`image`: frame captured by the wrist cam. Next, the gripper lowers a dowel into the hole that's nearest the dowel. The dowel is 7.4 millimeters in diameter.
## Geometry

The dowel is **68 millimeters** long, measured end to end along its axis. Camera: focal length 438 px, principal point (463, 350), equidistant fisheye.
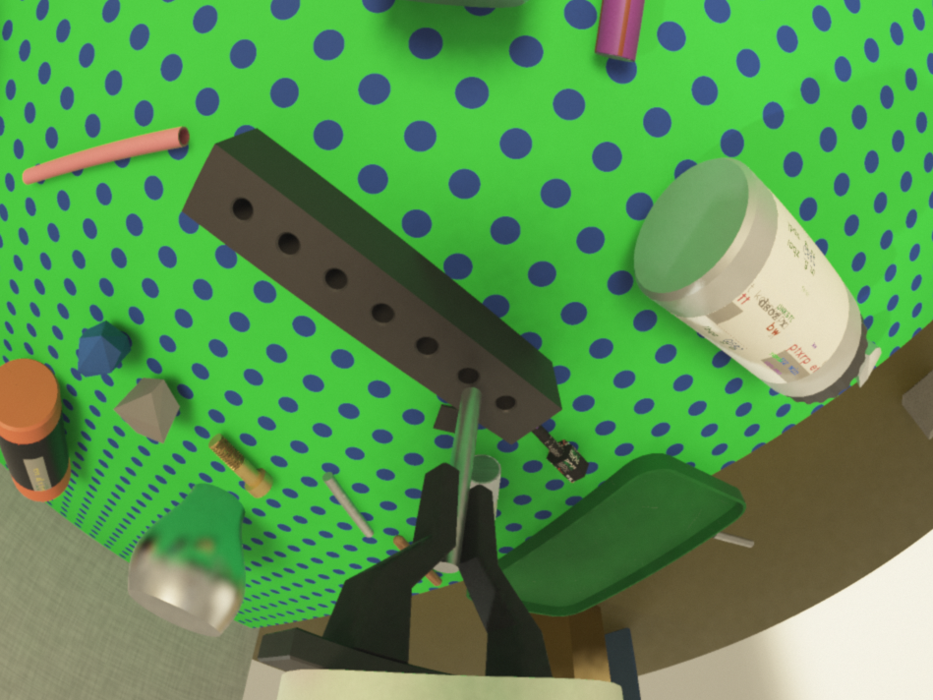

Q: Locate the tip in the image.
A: (472, 394)

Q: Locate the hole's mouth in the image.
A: (468, 377)

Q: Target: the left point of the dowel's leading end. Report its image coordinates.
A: (462, 393)

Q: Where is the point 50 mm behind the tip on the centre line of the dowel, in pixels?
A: (453, 512)

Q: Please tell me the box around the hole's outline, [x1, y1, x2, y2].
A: [457, 369, 478, 385]

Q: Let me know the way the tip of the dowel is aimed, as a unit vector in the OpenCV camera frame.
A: [0.12, -0.61, 0.78]

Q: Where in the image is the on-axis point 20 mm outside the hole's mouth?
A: (467, 413)

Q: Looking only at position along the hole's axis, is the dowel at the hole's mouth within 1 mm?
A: no

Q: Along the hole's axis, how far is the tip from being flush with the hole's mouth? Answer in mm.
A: 8.7 mm

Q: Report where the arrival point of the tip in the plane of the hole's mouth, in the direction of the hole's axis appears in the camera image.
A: (472, 379)

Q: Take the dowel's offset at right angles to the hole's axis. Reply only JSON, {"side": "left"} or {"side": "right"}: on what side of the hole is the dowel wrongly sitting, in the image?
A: {"side": "right"}

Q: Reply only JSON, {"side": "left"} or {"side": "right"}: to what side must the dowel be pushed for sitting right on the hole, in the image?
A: {"side": "left"}

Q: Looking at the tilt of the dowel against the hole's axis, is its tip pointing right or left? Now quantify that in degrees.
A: right, 5°

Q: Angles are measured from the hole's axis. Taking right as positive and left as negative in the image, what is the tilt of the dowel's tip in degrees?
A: 5°

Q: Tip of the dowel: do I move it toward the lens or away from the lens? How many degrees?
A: Away from the lens, 2°

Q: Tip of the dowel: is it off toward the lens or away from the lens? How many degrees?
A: Toward the lens, 2°

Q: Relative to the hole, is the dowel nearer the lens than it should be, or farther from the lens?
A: Farther

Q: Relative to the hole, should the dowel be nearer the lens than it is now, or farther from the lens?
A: Nearer
